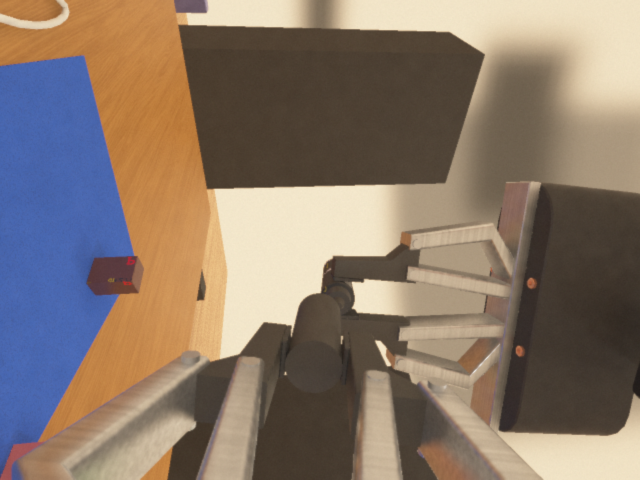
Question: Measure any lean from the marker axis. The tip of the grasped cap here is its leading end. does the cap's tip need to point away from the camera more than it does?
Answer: yes
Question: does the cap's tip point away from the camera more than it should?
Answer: no
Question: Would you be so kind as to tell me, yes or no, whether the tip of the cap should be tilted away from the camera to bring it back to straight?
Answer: Yes
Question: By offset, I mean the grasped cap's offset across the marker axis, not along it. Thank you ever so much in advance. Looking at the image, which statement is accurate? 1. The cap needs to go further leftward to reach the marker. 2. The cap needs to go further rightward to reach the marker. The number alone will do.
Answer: 2
